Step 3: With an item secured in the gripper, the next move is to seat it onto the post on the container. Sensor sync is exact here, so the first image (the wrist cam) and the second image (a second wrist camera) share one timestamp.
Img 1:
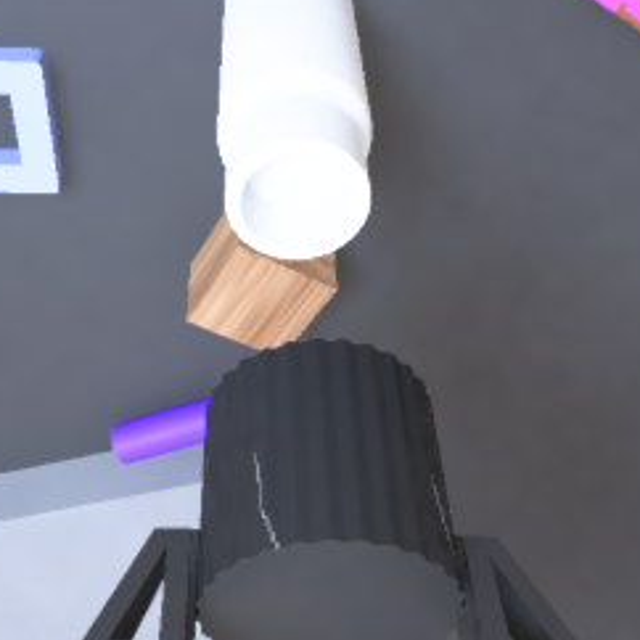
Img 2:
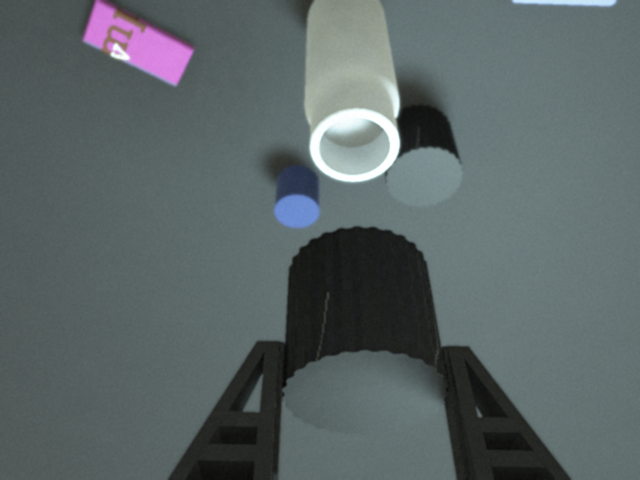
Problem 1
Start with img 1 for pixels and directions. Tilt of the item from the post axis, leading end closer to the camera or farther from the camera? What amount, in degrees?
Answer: 0°
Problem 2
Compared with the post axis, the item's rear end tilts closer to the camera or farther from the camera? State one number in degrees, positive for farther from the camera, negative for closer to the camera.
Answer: 0
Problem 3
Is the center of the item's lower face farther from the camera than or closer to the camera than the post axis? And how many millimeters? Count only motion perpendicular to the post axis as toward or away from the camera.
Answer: 0.9 mm farther
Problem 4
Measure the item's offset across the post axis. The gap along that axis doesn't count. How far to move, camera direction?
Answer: 0.9 mm toward the camera.
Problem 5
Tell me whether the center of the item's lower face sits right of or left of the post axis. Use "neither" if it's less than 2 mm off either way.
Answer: neither
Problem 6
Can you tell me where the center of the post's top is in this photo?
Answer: [297, 204]
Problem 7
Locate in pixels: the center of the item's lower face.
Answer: [317, 418]
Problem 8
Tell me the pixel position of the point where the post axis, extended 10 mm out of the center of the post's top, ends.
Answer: [299, 243]
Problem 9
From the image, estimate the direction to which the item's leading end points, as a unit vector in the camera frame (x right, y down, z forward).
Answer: [0.00, -0.72, 0.70]
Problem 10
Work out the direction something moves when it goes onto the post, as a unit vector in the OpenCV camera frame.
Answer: [0.00, -0.72, 0.70]
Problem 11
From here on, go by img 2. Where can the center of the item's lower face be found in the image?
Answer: [357, 275]
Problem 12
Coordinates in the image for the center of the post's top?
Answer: [354, 147]
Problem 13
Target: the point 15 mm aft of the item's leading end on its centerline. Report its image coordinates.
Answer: [361, 335]
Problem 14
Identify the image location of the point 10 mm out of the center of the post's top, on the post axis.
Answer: [356, 171]
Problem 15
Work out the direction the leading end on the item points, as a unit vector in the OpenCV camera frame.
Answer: [0.00, -0.72, 0.70]
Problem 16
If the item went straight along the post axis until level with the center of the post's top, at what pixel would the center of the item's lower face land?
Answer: [350, 145]
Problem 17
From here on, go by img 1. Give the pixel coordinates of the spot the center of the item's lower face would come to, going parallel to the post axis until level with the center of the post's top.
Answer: [305, 208]
